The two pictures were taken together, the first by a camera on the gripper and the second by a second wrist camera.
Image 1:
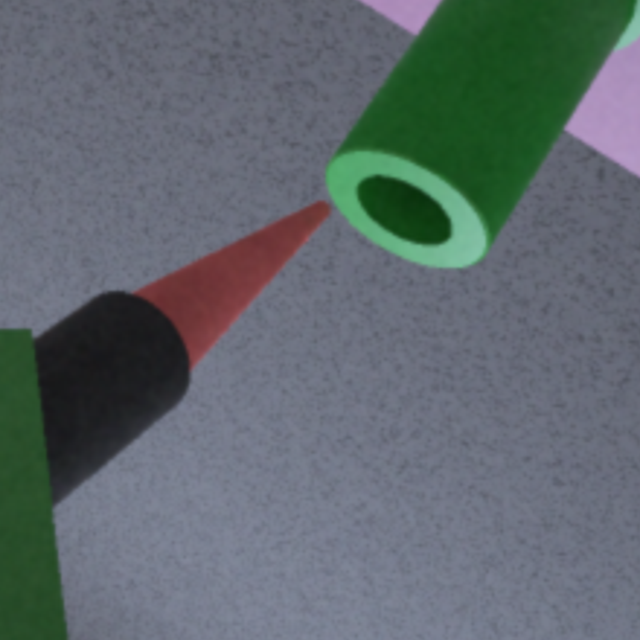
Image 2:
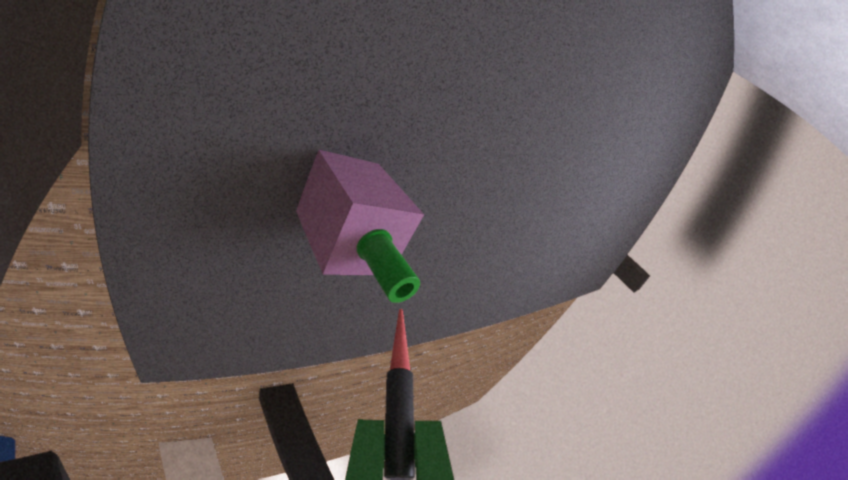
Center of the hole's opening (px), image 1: x=403, y=211
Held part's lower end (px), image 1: x=322, y=208
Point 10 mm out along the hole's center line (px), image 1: x=365, y=269
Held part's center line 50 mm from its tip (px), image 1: x=89, y=385
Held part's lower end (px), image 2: x=400, y=310
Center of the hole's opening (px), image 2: x=404, y=290
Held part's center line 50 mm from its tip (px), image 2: x=399, y=387
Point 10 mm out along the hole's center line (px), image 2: x=412, y=302
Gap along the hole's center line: 7.9 mm
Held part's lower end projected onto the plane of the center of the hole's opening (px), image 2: x=394, y=300
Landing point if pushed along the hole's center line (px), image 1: x=354, y=162
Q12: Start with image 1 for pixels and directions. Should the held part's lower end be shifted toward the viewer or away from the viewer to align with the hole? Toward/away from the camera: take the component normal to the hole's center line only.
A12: Away
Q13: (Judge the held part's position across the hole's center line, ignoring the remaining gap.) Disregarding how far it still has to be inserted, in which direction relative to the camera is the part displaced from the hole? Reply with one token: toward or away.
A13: toward
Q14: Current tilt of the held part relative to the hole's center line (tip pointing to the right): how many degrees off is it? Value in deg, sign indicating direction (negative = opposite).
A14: 10
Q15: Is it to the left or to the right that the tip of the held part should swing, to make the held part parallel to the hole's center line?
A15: Left
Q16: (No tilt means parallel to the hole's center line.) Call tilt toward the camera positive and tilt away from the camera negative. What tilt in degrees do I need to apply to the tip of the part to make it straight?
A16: +27°
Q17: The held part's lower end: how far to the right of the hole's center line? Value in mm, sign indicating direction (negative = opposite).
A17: -8.4
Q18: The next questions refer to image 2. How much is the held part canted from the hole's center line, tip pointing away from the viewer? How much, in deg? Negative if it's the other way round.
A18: 12
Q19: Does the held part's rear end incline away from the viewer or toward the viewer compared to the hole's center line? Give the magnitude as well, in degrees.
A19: Toward, 12°
